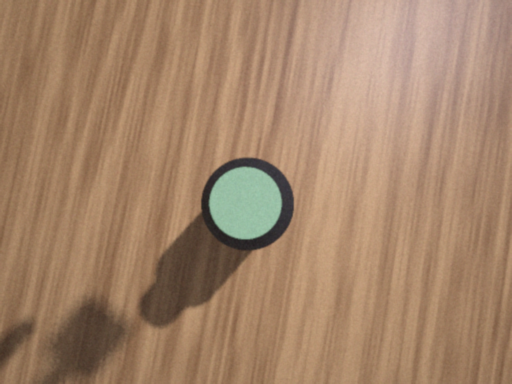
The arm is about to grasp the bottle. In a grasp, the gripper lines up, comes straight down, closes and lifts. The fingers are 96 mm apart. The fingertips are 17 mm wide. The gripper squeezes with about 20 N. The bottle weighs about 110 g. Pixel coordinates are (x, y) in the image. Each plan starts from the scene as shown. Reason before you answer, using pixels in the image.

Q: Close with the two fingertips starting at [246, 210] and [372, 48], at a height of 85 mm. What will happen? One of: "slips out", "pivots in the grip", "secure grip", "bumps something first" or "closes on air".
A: Way in: a finger hits the bottle at [261, 225].
Answer: bumps something first

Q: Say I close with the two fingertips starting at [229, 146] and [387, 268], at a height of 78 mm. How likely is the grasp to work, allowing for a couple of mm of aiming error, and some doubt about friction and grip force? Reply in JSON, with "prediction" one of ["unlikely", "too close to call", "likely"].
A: Way in: clear.
The fingers overlap it by 30 mm from their tips.
They meet a corner or a slope.
That's too steep for friction to hold.
Answer: {"prediction": "unlikely"}

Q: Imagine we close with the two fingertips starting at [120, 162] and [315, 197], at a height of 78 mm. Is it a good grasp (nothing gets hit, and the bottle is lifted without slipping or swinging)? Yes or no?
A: Way in: clear.
The fingers overlap it by 30 mm from their tips.
Width at the pads: 42 mm
Once gripped, the pads press on it about 30° from head-on.
Weight: about 110 g
Center of mass: [248, 204], 8 mm horizontally from the middle of where it's gripped
The pads can hold that.
Answer: Yes
